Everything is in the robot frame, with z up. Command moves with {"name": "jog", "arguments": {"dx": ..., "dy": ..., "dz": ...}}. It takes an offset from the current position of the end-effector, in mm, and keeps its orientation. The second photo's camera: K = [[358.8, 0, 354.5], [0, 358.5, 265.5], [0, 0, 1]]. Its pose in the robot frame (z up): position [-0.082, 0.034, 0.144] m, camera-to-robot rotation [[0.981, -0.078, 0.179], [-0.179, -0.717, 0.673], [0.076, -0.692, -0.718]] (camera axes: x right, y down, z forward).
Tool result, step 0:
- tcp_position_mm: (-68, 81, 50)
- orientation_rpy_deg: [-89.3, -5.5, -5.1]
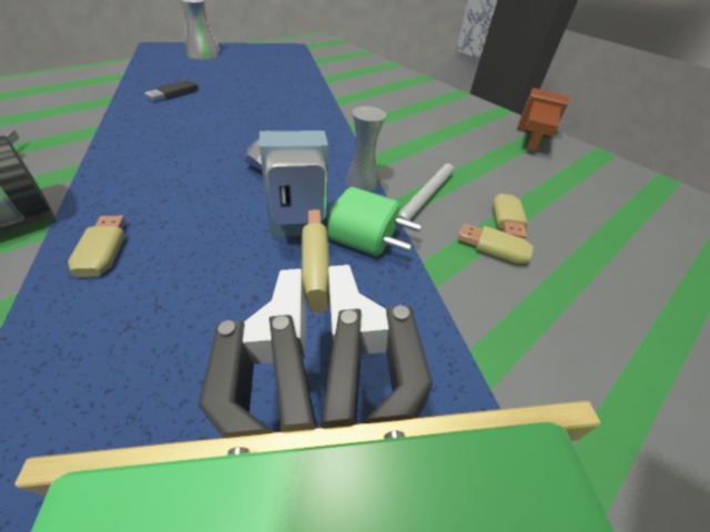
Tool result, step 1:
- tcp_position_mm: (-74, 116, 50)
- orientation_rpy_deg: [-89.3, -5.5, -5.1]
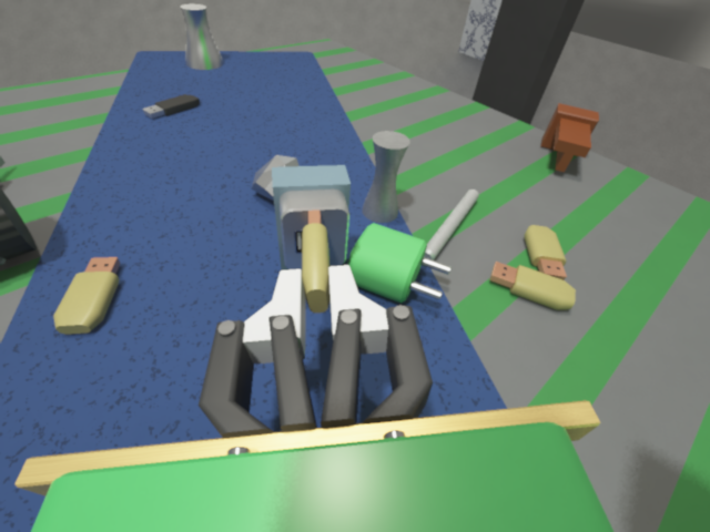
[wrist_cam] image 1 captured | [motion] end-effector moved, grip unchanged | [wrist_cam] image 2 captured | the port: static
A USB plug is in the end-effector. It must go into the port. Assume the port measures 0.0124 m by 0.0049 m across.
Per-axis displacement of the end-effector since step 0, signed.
(-6, 35, 0)

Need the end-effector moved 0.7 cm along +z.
{"name": "jog", "arguments": {"dx": 0, "dy": 0, "dz": 7}}
